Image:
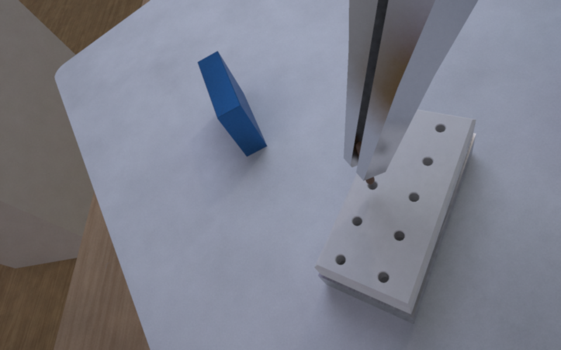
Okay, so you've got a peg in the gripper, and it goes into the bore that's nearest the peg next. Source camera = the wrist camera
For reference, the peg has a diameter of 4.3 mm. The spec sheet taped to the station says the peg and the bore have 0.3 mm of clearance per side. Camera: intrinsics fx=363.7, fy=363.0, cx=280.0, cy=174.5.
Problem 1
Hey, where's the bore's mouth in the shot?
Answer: (372, 185)

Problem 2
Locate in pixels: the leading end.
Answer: (370, 182)

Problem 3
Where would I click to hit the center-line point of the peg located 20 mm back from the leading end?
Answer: (365, 162)

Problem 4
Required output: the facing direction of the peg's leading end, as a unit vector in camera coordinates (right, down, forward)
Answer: [0.32, 0.48, 0.82]

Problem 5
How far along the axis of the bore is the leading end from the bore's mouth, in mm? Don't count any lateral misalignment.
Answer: 7.7 mm

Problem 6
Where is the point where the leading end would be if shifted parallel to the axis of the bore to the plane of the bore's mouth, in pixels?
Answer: (372, 189)

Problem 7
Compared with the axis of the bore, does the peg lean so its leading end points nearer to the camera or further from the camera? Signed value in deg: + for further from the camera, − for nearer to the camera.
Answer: 0

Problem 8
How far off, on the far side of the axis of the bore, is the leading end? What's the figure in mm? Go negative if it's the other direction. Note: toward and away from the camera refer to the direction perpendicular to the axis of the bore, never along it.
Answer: -2.4

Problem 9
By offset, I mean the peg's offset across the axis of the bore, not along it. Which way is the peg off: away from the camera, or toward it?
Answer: toward
